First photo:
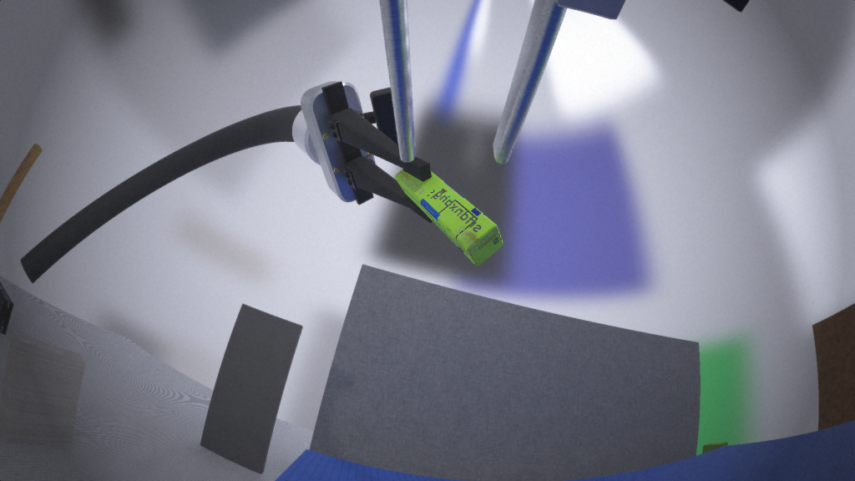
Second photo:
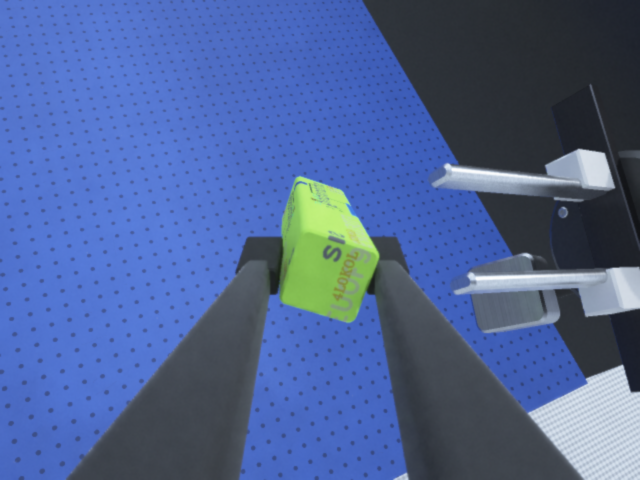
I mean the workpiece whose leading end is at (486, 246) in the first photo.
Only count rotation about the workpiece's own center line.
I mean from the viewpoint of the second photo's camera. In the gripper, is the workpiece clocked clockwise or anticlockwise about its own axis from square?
clockwise
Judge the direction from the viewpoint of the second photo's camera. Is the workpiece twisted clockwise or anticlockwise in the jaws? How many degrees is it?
19.0° clockwise
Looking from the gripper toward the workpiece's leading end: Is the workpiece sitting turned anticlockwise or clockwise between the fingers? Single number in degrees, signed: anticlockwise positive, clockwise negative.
-19.0
